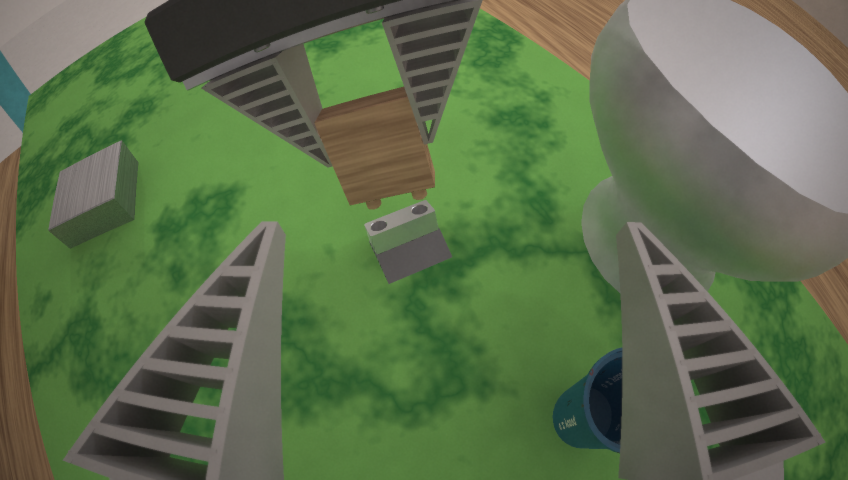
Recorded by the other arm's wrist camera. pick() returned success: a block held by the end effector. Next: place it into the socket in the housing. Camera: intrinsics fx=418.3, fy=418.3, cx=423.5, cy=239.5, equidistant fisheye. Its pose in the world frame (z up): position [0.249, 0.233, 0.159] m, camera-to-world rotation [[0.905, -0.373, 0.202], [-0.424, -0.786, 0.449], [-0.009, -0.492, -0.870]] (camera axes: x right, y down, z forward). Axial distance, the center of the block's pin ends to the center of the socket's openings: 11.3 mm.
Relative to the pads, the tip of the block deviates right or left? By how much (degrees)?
0°
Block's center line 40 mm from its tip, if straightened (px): (373, 107)
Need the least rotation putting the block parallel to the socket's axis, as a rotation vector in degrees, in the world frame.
[0, 4, -2]
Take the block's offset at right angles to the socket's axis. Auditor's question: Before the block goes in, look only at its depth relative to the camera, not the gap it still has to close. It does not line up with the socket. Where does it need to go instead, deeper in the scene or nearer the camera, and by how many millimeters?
Deeper in the scene, 5.2 mm
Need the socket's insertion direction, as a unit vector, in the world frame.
[0.00, -0.40, -0.92]
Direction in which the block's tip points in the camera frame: [0.25, 0.74, 0.63]
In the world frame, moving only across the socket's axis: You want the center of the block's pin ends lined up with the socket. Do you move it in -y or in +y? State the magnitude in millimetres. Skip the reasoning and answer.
+y, 4.9 mm
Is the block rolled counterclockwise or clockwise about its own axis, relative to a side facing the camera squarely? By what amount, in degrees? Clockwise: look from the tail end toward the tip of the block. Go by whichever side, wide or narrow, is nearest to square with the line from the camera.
Clockwise, 15°
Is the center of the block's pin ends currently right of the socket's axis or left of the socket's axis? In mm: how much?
Right, 0.9 mm
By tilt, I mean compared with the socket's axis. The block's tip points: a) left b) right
b
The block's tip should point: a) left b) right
a
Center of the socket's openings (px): (399, 217)
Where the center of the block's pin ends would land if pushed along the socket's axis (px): (403, 223)
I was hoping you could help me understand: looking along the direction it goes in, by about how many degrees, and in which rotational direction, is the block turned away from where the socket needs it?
24° clockwise
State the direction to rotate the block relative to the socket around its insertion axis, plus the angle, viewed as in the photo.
counterclockwise, 24°
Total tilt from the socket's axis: 4°
